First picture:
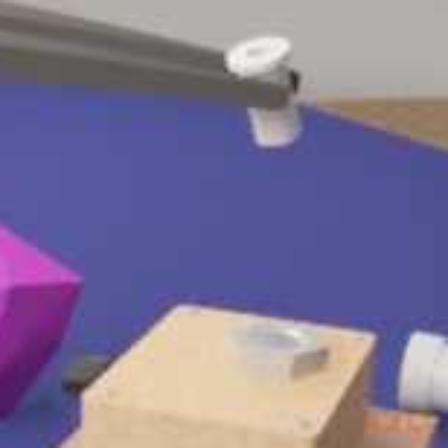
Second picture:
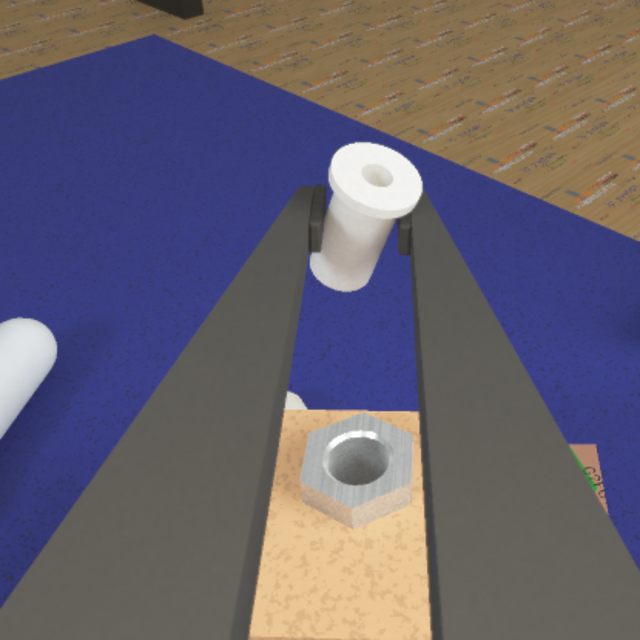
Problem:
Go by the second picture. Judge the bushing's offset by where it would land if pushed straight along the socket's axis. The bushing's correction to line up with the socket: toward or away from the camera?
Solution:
Away
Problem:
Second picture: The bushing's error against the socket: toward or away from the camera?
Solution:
Toward
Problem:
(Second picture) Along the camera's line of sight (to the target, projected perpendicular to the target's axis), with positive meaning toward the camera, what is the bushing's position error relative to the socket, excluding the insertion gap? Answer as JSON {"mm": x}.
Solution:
{"mm": 3.2}
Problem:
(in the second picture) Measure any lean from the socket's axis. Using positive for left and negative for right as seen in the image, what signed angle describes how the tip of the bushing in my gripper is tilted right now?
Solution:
17.9°
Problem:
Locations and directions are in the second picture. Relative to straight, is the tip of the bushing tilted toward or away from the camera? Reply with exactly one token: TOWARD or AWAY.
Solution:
AWAY
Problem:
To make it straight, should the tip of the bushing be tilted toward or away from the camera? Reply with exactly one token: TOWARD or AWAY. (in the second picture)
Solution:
TOWARD
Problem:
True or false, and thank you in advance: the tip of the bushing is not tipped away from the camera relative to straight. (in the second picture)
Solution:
False
